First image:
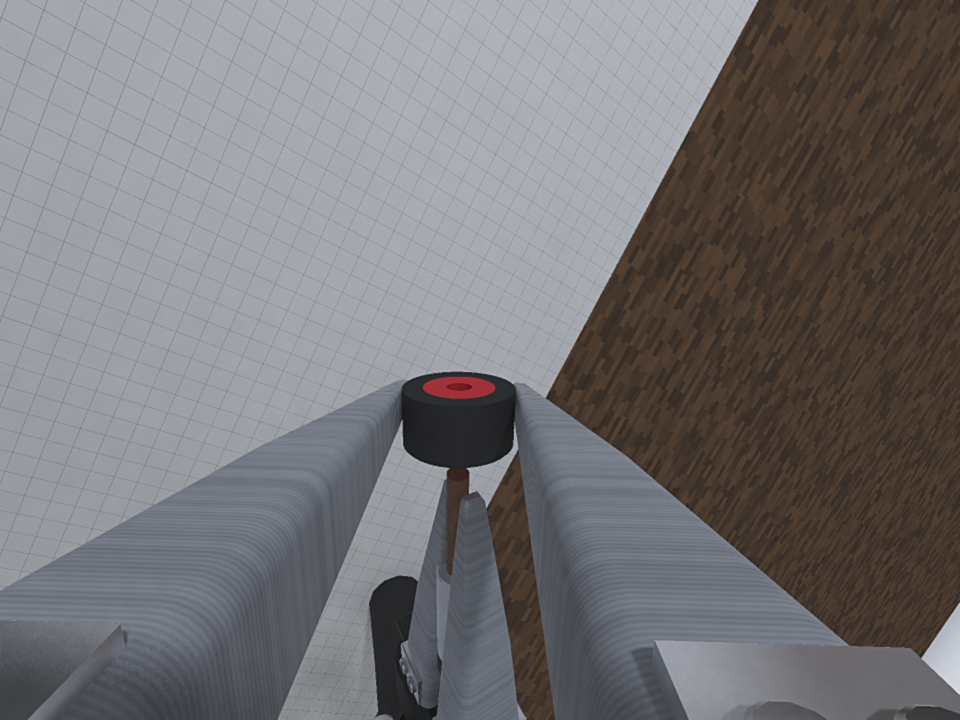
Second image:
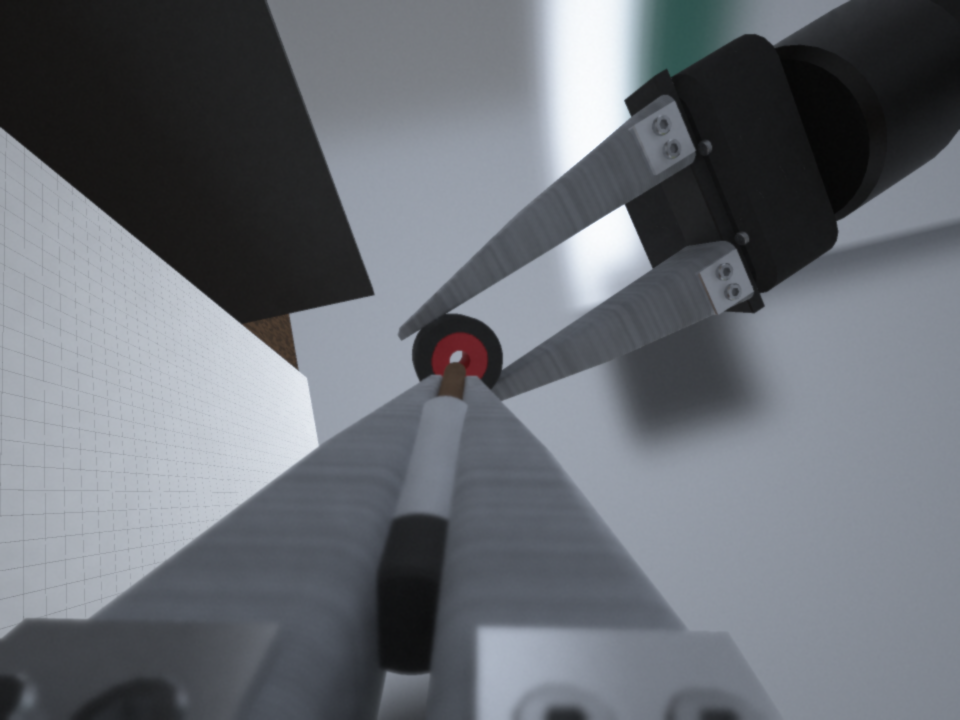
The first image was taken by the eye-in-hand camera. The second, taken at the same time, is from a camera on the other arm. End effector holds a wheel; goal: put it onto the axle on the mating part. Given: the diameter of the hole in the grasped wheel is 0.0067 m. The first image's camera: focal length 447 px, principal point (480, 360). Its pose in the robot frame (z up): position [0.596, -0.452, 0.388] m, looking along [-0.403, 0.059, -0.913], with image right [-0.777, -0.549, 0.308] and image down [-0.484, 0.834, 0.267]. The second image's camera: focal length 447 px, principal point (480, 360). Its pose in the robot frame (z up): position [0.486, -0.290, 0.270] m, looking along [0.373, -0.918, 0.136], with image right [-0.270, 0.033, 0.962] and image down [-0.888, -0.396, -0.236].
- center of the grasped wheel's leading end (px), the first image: (458, 443)
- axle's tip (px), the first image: (458, 473)
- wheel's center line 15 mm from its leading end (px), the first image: (459, 390)
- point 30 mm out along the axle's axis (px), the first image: (459, 380)
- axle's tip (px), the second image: (455, 372)
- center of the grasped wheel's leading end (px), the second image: (460, 361)
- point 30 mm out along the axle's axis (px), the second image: (459, 349)
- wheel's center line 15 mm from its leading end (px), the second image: (453, 354)
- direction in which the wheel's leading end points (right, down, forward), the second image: [0.21, 0.15, -0.97]
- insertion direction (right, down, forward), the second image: [0.00, 0.25, -0.97]
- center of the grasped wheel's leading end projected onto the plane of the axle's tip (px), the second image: (458, 370)
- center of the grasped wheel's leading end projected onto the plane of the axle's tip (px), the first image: (458, 476)
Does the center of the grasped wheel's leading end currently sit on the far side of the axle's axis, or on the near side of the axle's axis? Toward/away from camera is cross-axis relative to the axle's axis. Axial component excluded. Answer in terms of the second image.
near side
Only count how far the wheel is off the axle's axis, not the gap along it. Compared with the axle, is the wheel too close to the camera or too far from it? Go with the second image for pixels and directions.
Too close
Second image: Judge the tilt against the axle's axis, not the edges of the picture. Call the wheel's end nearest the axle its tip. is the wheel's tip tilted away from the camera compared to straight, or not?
no
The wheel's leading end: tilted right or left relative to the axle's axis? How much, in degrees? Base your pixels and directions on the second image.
right, 10.5°
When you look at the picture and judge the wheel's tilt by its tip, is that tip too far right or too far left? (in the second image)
The tip is too far right.
